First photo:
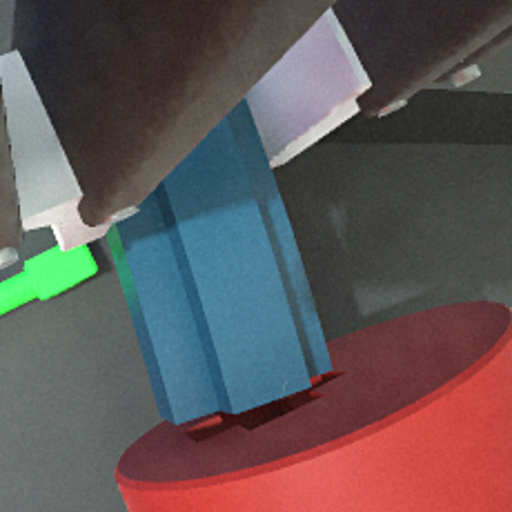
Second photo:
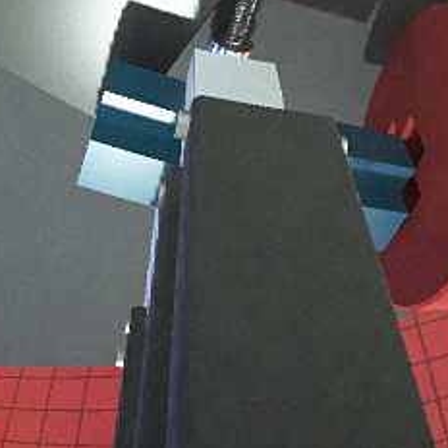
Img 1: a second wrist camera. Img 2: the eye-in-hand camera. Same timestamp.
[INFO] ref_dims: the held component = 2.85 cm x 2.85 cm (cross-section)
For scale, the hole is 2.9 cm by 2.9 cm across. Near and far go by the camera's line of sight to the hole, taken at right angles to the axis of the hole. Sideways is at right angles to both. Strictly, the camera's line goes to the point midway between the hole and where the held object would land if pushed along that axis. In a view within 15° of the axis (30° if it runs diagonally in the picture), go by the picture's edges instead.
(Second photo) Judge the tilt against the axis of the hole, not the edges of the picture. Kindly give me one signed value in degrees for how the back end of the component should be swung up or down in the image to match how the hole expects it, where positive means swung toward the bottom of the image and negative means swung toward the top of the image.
+4.6°
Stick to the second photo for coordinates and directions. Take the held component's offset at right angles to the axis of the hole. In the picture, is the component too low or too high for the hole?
It's too low in the picture.
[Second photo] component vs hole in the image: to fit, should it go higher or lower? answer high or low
high
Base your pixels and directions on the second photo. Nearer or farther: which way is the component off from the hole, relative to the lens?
Nearer
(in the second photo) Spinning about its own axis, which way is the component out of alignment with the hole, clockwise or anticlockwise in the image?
It's out anticlockwise.
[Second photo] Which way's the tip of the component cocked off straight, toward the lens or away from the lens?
Away
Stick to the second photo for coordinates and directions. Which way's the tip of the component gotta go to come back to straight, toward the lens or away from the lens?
Toward
